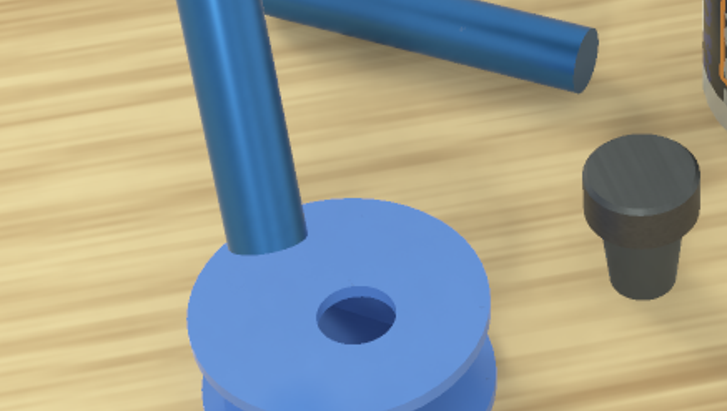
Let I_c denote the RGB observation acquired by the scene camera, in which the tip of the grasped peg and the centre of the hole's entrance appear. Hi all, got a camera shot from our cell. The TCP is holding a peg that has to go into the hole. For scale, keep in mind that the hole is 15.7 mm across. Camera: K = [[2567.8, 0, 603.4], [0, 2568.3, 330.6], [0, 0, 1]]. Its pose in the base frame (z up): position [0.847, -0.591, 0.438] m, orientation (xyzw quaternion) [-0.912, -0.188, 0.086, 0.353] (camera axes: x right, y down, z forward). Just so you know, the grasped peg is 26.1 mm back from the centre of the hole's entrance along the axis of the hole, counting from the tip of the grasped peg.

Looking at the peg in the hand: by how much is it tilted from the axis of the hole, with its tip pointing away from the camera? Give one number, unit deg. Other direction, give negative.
-26
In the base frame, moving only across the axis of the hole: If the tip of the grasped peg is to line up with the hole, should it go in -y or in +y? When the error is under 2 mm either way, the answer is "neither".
+y
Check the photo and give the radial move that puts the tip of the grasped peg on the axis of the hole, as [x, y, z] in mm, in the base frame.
[10.5, 10.1, 0.0]
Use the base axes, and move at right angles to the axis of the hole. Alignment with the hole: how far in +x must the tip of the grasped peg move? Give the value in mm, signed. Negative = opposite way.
10.5
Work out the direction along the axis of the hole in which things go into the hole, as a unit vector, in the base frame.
[0.00, 0.00, -1.00]
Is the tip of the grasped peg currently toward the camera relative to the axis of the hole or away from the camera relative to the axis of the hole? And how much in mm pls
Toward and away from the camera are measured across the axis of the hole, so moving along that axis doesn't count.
Toward, 2.4 mm
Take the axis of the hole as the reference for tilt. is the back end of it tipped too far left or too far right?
left
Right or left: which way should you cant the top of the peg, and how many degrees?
Right, 2 degrees
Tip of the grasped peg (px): [268, 240]
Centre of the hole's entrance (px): [356, 314]
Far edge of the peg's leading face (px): [267, 228]
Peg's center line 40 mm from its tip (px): [226, 34]
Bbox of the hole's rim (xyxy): [316, 285, 396, 344]
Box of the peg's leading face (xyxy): [228, 226, 307, 255]
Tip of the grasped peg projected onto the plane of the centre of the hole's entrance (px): [284, 334]
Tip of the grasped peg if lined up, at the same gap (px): [343, 220]
